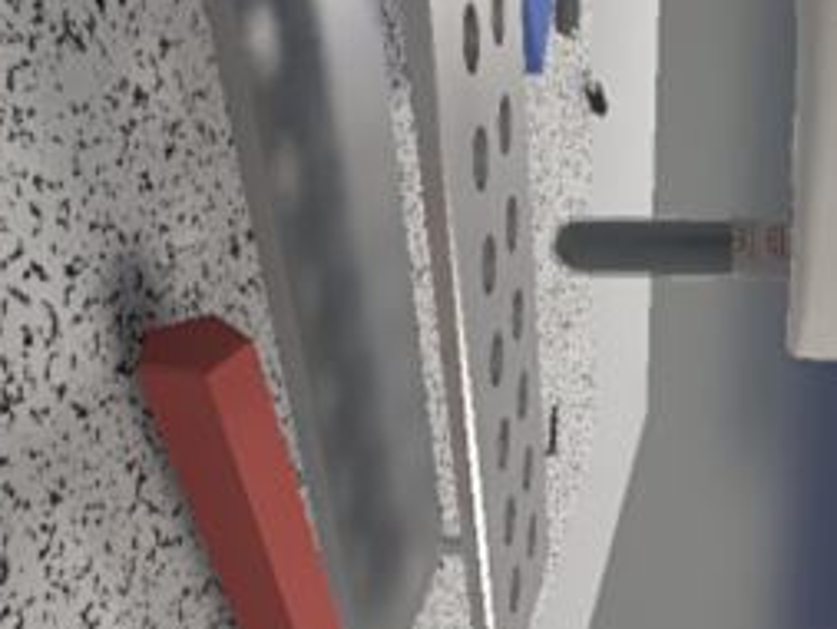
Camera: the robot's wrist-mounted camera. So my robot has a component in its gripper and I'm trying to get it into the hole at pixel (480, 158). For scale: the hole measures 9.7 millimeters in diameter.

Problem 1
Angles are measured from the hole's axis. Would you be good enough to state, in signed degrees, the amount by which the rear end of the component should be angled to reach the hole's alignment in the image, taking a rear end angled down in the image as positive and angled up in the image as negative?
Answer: +3°
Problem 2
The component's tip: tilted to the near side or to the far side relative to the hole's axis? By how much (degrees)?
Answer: Near side, 3 deg
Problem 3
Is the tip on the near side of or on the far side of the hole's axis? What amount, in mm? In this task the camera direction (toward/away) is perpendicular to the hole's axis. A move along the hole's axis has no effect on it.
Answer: Near side, 5 mm
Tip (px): [549, 245]
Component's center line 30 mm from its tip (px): [752, 248]
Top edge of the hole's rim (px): [481, 124]
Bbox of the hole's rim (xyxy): [472, 124, 488, 192]
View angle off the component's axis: 83 deg
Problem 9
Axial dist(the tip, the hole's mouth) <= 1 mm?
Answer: No
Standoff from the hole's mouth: 12 mm
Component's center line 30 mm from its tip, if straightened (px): [752, 260]
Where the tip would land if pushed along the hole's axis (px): [471, 240]
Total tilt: 4 deg
